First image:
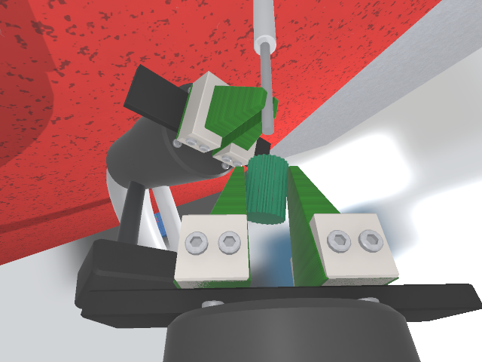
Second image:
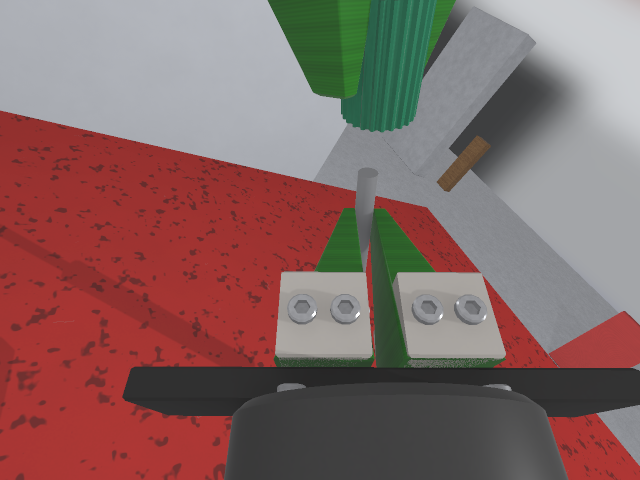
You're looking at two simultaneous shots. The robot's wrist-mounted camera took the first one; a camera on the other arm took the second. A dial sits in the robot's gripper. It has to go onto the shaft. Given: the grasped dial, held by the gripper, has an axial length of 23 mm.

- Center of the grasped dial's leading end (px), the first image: (268, 164)
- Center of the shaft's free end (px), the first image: (268, 131)
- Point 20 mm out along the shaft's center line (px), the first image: (269, 171)
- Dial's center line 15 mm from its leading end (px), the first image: (264, 198)
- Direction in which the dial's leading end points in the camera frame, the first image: [0.13, -0.91, 0.40]
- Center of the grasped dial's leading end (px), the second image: (377, 112)
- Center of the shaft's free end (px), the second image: (368, 172)
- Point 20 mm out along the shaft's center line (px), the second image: (376, 91)
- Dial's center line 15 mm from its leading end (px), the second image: (384, 37)
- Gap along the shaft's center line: 16 mm
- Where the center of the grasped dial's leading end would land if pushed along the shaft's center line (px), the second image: (370, 174)
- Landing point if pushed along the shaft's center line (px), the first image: (267, 133)

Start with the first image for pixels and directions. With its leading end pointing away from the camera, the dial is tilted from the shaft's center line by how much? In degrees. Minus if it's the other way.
-3

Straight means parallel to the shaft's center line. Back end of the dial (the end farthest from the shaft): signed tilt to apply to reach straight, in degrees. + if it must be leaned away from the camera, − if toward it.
-3°

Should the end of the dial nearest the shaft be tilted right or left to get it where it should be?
left

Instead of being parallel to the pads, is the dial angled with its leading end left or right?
Right

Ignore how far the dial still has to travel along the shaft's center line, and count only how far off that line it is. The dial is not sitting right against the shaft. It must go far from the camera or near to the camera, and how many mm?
Near to the camera, by 1 mm.

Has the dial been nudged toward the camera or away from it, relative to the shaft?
Away from it

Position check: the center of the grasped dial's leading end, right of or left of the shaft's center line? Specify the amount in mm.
0 mm
